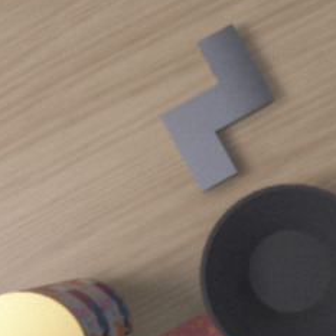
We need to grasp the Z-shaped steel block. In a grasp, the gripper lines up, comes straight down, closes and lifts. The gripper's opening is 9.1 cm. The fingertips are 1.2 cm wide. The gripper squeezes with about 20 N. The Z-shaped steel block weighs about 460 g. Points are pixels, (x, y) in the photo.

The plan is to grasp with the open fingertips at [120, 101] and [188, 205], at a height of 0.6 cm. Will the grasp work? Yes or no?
No
